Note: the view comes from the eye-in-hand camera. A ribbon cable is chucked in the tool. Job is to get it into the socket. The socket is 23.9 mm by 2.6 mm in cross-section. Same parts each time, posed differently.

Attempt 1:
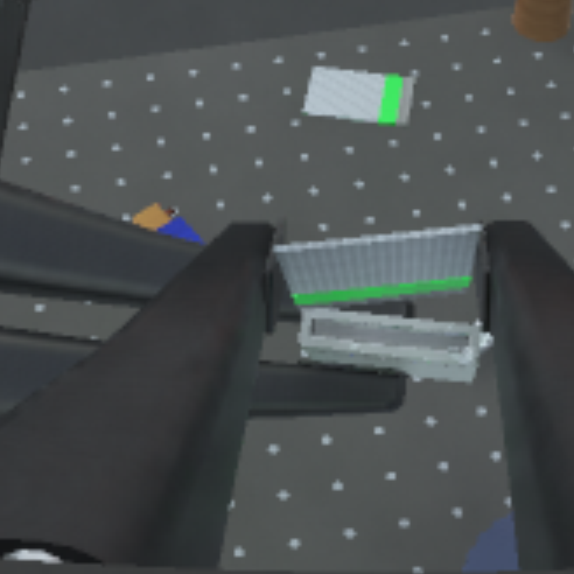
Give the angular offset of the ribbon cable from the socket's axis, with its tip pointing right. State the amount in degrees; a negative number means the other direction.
-1
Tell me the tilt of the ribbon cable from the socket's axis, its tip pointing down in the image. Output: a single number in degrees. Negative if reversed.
+3
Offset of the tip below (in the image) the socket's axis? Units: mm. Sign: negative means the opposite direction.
-2.1
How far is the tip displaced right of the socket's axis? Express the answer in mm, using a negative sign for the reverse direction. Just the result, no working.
-0.2
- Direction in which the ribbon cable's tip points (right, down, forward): [0.05, 0.39, 0.92]

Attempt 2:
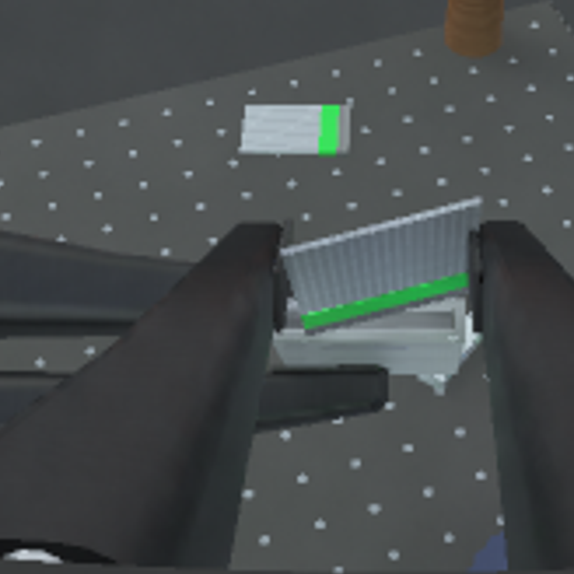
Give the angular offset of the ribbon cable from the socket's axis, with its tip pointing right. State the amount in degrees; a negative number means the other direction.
+1
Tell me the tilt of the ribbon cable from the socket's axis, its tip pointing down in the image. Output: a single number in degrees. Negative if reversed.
+5
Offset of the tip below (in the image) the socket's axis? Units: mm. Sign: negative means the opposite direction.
+0.9
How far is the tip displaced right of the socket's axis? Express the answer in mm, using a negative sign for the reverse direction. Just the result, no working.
+3.0
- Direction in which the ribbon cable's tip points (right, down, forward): [0.07, 0.47, 0.88]

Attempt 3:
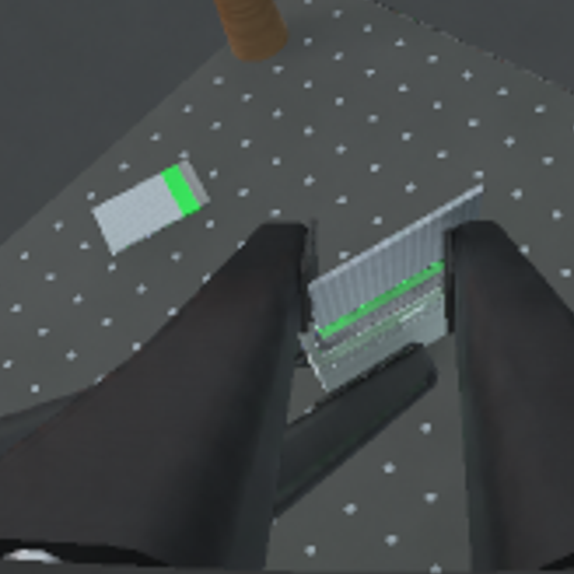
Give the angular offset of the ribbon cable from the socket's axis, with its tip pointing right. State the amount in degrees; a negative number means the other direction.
0
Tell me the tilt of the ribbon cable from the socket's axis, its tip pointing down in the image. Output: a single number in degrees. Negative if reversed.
0
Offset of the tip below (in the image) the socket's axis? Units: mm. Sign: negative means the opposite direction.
+0.2
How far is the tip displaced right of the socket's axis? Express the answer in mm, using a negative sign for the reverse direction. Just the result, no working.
+0.1
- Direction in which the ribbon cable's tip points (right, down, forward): [0.05, 0.39, 0.92]

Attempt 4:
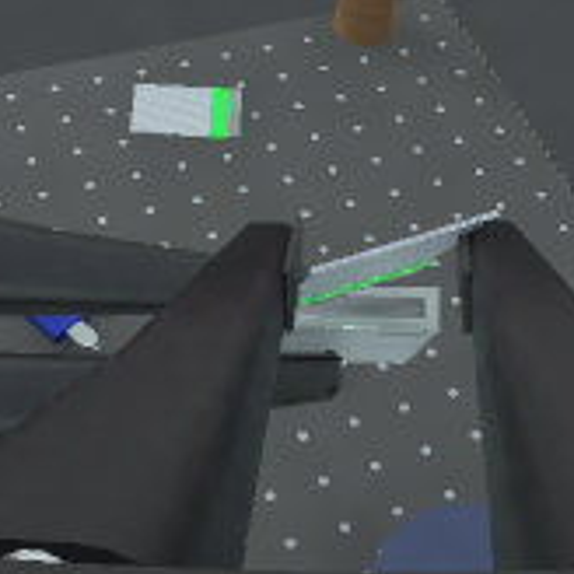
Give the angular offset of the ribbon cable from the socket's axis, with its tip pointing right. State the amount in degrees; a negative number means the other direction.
-8
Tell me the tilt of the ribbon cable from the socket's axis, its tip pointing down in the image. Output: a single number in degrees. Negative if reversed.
-1
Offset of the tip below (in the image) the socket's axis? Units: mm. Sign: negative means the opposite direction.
0.0
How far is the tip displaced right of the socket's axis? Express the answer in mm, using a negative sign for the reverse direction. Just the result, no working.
-1.9
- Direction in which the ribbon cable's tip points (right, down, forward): [-0.22, 0.36, 0.91]

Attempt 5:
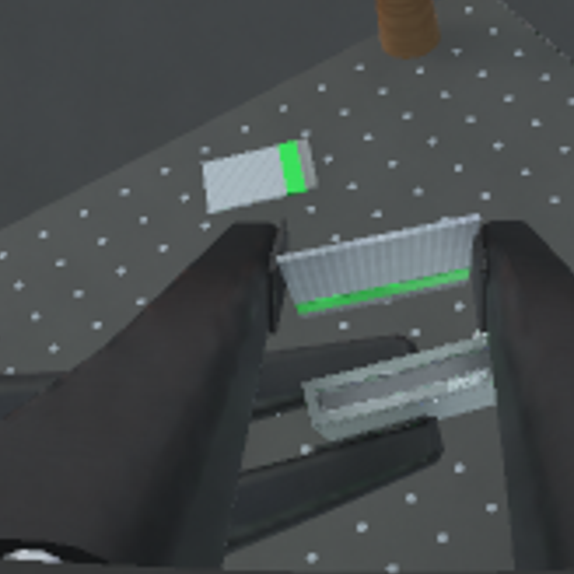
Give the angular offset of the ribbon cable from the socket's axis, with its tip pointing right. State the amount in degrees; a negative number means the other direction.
-2
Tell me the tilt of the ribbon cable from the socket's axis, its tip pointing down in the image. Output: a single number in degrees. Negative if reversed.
0
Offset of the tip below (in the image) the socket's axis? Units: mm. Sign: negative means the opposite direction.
-10.9
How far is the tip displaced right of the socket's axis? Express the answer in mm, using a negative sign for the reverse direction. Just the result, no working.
-3.0
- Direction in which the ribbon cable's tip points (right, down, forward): [0.05, 0.39, 0.92]
